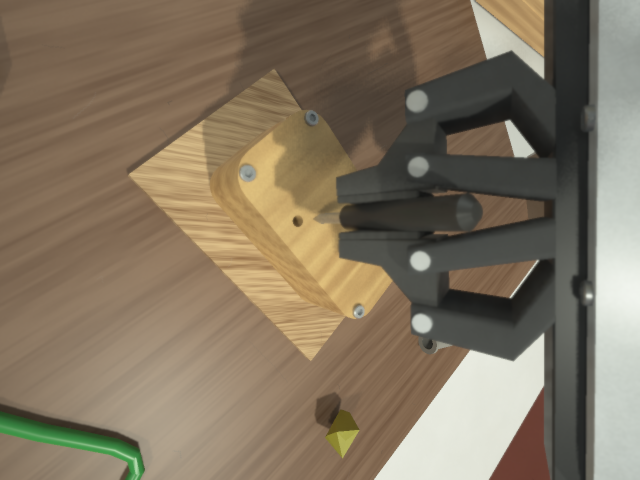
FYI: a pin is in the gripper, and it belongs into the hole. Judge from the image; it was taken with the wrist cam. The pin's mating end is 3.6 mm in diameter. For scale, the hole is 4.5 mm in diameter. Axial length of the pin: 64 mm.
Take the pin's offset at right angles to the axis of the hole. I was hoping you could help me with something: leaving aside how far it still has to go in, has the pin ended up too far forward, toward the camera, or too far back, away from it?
back
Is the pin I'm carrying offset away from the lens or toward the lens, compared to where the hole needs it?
It's offset away from the lens.
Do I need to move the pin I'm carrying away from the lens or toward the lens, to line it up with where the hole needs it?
I need to move it toward the lens.
